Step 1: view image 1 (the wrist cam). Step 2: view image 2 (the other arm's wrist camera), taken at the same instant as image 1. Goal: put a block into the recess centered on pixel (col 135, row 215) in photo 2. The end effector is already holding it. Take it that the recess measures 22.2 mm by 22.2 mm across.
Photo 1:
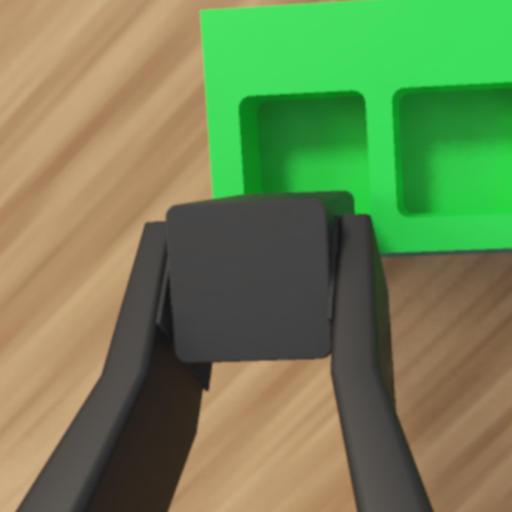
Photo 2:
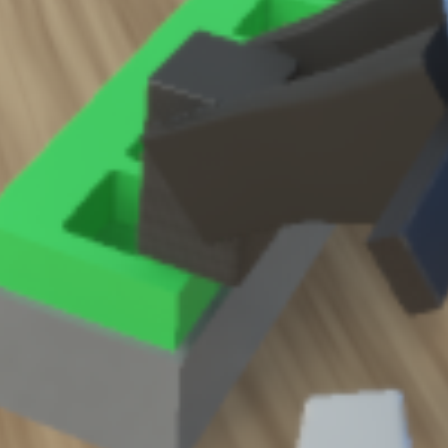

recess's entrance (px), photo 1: (304, 157)
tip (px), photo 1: (295, 253)
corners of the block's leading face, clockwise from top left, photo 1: (231, 194), (354, 189), (359, 312), (238, 316)
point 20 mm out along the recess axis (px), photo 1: (278, 157)
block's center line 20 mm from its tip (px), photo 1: (274, 266)
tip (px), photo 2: (208, 241)
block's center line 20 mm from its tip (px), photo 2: (216, 154)
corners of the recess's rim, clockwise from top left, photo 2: (111, 167), (211, 201), (162, 266), (57, 228)
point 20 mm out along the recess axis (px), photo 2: (139, 131)
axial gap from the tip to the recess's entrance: 1.6 mm
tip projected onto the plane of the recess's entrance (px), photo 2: (207, 248)
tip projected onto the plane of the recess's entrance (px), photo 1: (297, 252)

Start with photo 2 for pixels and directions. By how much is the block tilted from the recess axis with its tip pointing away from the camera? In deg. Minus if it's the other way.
-2

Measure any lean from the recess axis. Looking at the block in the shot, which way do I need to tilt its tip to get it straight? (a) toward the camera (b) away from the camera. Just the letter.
b

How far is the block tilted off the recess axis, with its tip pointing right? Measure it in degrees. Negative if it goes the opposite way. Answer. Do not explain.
-1

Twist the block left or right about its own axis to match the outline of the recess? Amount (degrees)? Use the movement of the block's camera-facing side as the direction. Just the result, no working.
0 degrees

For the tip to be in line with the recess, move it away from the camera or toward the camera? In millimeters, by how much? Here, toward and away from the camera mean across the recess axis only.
away, 8.6 mm
